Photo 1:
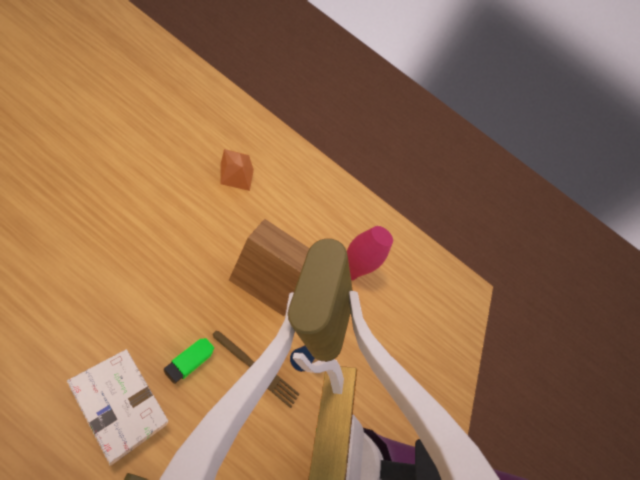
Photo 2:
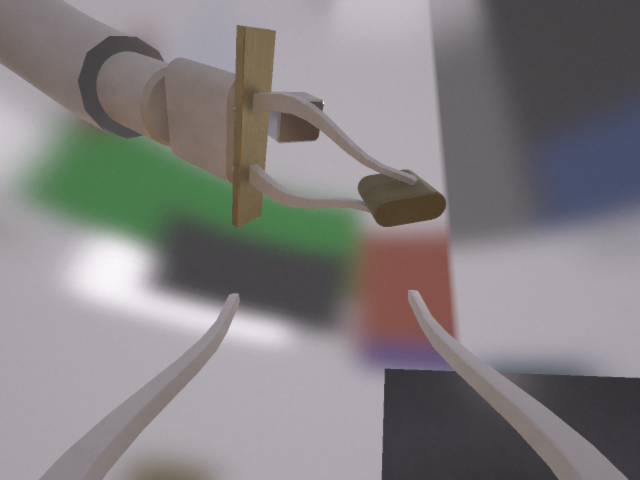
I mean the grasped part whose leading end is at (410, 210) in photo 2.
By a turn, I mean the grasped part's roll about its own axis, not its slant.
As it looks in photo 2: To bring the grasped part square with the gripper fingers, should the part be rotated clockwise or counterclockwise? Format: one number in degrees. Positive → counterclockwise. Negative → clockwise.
-17.0
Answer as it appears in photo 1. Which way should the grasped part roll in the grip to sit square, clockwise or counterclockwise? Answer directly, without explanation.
counterclockwise
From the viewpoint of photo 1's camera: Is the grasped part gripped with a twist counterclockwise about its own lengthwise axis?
no
